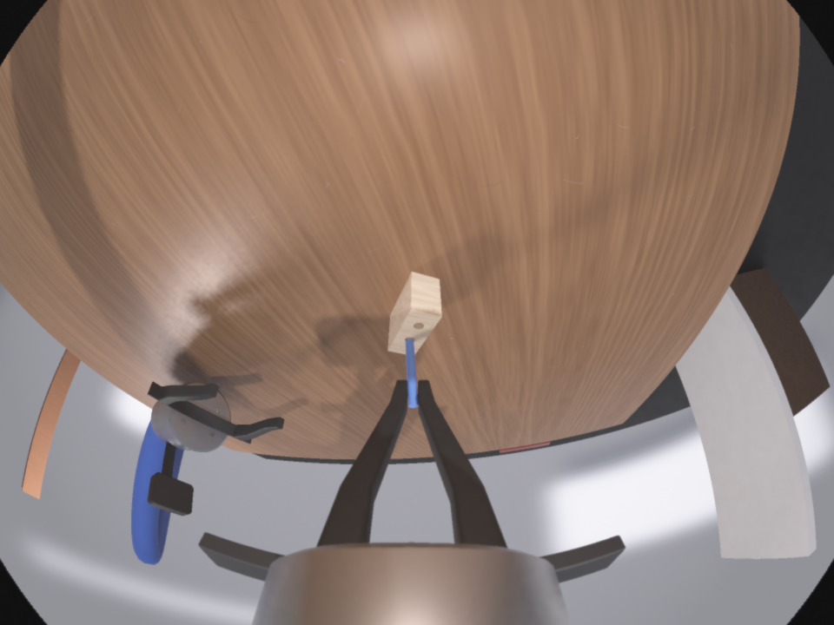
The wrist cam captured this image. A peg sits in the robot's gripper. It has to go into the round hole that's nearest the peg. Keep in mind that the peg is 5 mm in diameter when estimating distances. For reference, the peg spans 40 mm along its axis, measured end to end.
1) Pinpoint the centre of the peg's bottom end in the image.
(409,341)

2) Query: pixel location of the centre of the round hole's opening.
(409,340)

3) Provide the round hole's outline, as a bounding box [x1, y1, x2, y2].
[404, 337, 415, 342]

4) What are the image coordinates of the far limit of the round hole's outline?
(409,342)

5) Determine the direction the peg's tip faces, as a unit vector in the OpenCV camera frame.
[-0.06, -0.77, 0.63]

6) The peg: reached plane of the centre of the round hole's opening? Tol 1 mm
yes

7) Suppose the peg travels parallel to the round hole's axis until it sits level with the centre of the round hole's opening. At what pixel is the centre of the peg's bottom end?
(409,340)

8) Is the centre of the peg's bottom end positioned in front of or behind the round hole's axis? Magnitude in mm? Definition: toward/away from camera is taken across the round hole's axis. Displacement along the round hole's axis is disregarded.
1 mm behind

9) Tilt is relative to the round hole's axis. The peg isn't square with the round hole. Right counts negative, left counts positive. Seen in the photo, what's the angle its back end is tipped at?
-4°

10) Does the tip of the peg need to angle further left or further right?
Further right
